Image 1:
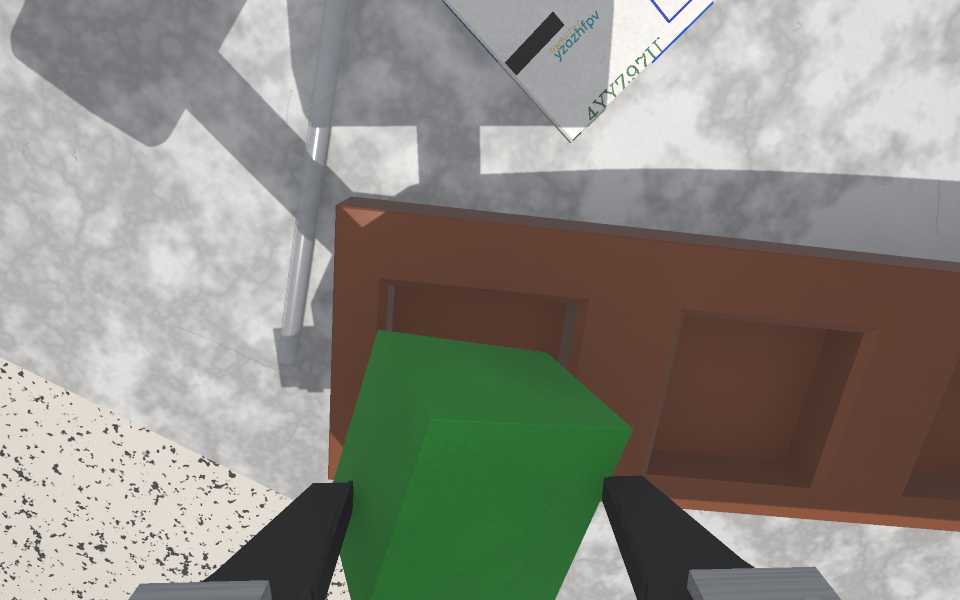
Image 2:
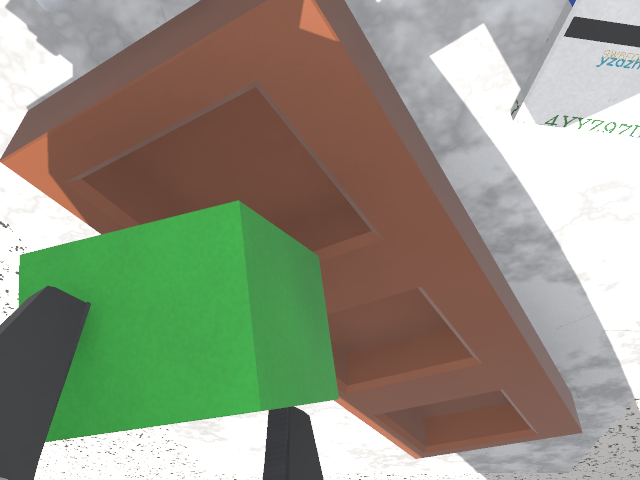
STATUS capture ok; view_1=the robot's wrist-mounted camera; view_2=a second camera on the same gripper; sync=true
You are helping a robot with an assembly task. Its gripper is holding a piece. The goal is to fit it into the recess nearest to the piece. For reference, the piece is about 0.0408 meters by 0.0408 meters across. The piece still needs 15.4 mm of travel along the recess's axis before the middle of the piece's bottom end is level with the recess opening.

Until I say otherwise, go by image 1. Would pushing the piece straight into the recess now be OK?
Not yet. Tilt the piece's tail end 24° left and 5° toward the camera, pivoting on its leading end. Roll it 12° counterclockwise, as seen from its tail end. Move the piece 7.3 mm right and 2.4 mm toward the camera. Then push it straight in.
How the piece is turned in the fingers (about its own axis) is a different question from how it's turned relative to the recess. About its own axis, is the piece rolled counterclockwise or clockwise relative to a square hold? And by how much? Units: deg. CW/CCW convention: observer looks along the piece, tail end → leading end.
Clockwise, 21°
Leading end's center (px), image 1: (441,424)
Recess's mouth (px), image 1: (474,384)
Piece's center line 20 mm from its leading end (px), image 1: (478,484)
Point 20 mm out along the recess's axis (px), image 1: (474,427)
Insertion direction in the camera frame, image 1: [-0.02, -0.30, 0.95]
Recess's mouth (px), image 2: (232,212)
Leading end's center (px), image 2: (188,255)
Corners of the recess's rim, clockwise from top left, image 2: (78,185), (254,93), (372,237), (217,291)
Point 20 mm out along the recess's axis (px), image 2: (219,288)
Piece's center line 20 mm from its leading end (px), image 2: (196,358)
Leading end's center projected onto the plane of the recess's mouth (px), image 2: (201,197)
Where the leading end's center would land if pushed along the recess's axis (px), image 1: (444,391)
